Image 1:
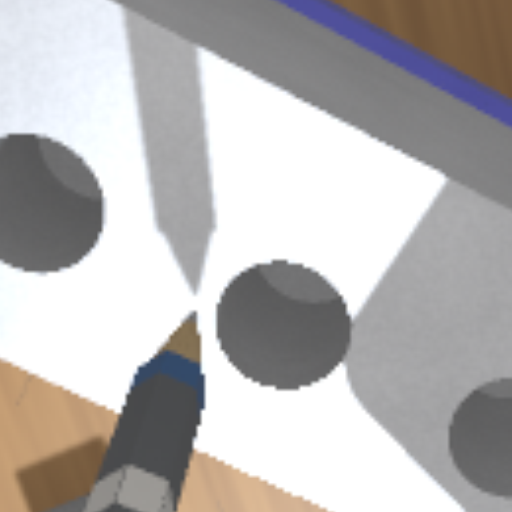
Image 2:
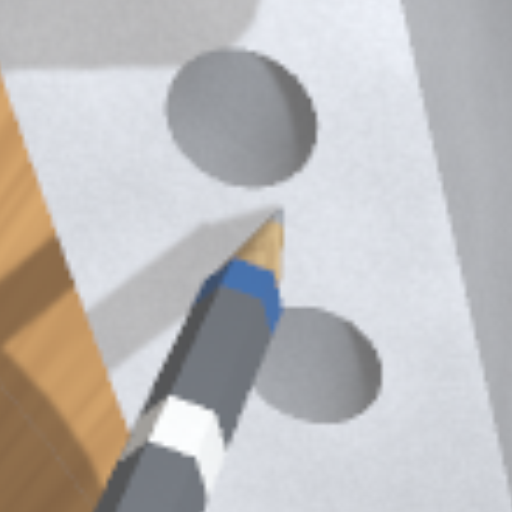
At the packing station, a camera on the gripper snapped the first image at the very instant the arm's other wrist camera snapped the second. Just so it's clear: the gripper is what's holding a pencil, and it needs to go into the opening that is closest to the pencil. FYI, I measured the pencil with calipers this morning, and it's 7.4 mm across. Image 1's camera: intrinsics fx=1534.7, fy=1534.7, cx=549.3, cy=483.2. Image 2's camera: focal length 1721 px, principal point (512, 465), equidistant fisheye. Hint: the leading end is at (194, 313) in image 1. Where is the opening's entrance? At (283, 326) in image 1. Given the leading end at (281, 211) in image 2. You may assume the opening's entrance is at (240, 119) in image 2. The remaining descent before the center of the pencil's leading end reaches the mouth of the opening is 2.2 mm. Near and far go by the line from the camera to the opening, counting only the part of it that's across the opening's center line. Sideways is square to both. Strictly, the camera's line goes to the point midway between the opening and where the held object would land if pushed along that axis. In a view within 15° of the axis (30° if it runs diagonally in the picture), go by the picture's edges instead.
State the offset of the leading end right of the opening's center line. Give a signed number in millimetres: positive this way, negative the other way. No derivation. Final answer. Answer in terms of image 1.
-9
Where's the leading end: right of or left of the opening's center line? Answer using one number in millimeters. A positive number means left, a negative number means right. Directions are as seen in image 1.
9
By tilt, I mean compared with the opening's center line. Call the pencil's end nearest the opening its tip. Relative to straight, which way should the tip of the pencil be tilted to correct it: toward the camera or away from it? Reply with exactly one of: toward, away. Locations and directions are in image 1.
away
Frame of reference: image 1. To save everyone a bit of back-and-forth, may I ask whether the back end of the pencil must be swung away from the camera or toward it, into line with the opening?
Toward
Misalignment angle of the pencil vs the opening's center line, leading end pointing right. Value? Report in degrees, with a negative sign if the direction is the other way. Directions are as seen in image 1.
-4
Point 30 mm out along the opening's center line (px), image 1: (246, 430)
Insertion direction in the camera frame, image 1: [-0.04, -0.42, 0.91]
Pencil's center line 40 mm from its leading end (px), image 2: (178, 443)
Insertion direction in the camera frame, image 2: [0.16, -0.63, 0.76]
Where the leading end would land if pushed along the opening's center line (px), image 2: (287, 200)
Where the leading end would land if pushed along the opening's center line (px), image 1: (197, 307)
